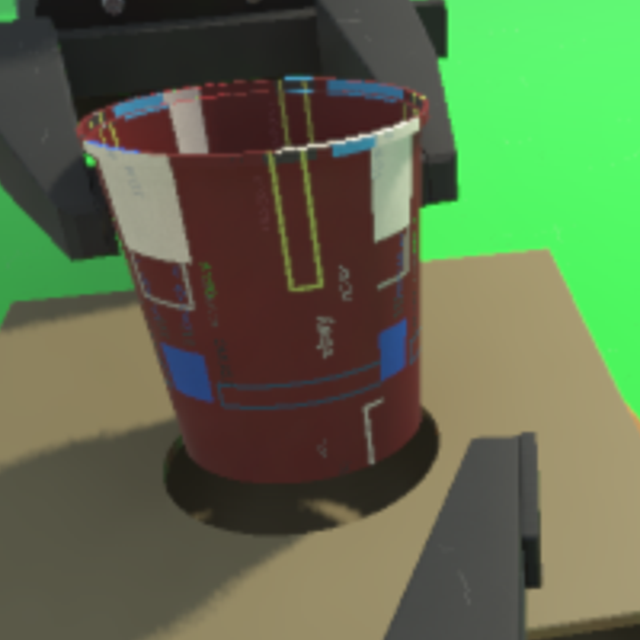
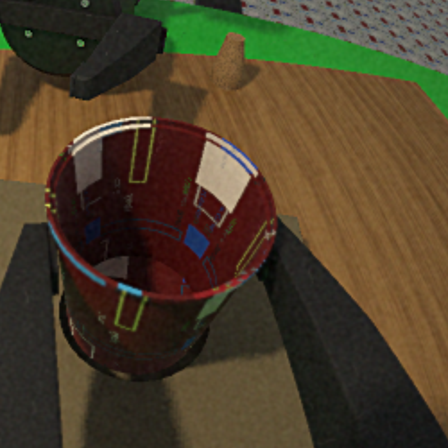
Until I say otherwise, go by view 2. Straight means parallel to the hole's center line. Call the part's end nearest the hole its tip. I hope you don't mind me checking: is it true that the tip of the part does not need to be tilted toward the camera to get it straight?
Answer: No
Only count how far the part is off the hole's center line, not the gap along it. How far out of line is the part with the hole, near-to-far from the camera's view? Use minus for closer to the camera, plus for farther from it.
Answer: -3.0 mm
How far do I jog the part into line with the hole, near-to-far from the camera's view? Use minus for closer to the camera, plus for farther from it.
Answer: +3.0 mm
